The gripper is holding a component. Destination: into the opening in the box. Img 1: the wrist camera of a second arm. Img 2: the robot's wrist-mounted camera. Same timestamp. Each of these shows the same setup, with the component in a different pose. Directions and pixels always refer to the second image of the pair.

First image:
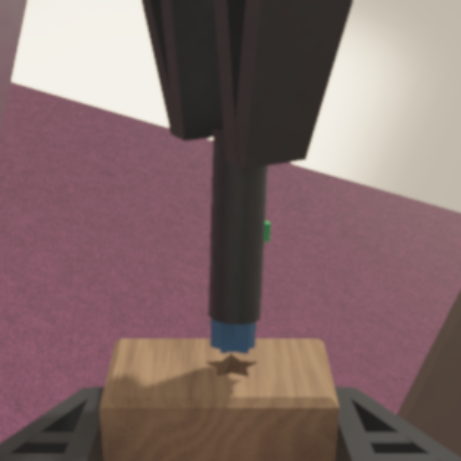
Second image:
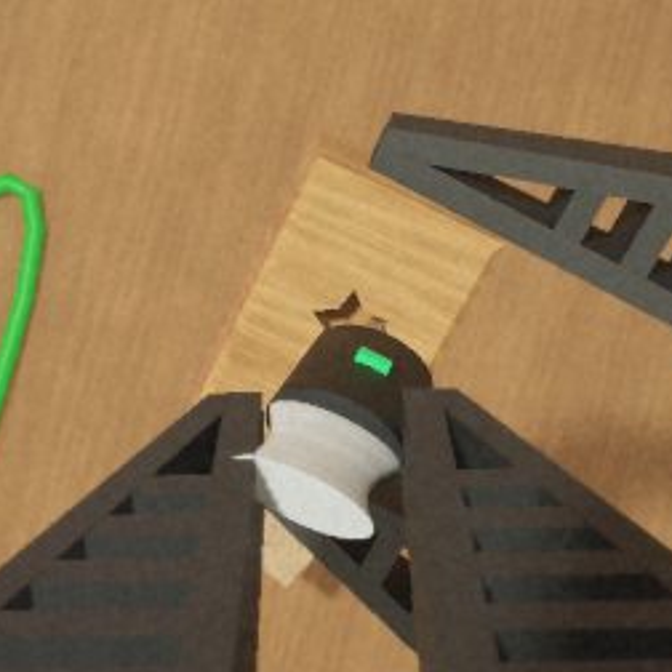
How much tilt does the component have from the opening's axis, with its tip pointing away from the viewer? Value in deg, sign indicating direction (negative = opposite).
8

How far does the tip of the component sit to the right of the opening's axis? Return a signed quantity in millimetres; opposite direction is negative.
3.4

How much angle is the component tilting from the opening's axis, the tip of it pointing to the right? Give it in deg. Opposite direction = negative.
9

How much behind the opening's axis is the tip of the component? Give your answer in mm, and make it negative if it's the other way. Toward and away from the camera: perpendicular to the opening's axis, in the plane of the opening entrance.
1.9
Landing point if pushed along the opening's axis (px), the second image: (378, 340)

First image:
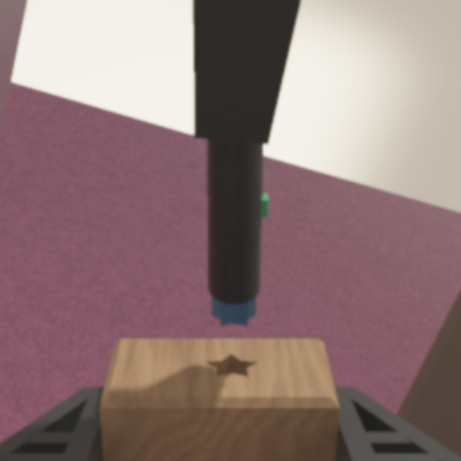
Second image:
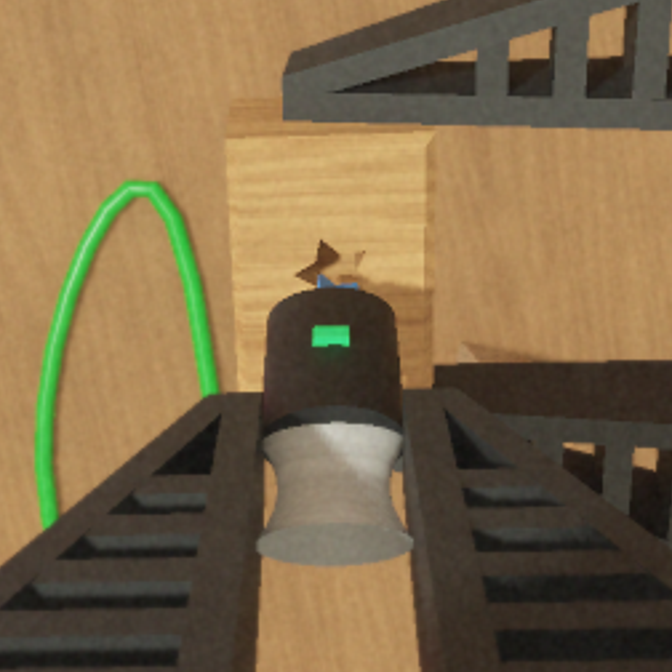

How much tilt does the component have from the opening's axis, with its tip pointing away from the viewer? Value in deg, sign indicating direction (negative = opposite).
0

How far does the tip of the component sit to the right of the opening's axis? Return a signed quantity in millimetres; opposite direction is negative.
-0.4

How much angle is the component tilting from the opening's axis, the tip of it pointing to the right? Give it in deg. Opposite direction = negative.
0

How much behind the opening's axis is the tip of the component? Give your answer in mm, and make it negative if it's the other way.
-0.3
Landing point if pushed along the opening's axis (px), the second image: (330, 271)

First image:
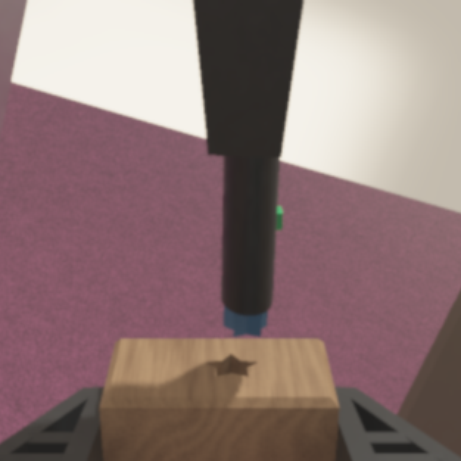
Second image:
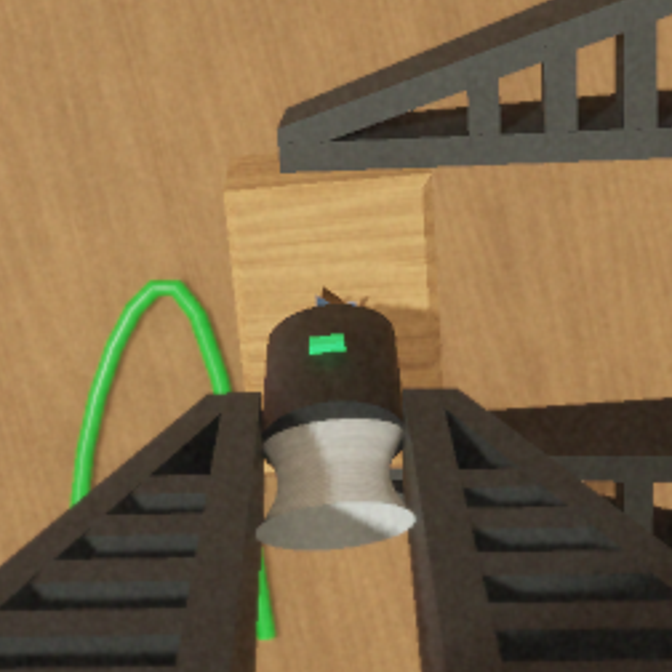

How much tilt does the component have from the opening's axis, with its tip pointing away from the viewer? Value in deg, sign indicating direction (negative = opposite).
1

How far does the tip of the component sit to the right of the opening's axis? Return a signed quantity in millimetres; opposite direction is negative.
-0.9

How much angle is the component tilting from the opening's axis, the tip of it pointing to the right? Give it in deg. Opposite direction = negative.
0

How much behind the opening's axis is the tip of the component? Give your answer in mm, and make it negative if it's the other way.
-2.2
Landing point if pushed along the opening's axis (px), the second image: (330, 303)

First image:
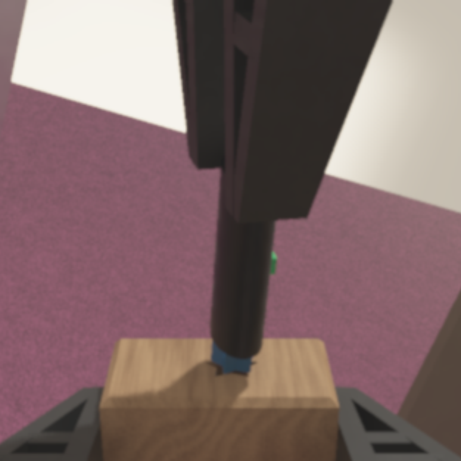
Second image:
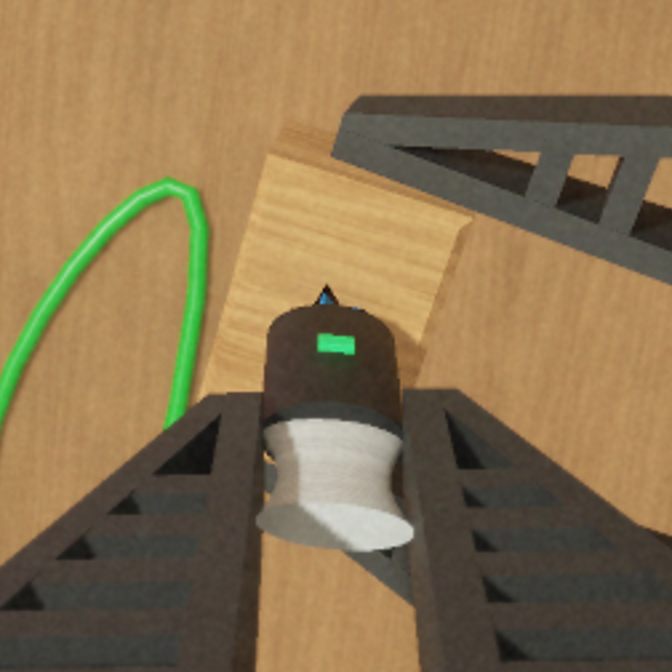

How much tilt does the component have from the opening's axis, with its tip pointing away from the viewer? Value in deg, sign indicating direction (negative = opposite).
4

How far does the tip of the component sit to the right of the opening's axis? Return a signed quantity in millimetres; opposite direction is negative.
0.3

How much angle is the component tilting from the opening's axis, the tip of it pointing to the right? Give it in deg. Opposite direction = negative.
-7

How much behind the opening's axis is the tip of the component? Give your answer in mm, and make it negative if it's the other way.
-0.3
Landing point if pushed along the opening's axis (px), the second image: (331, 320)
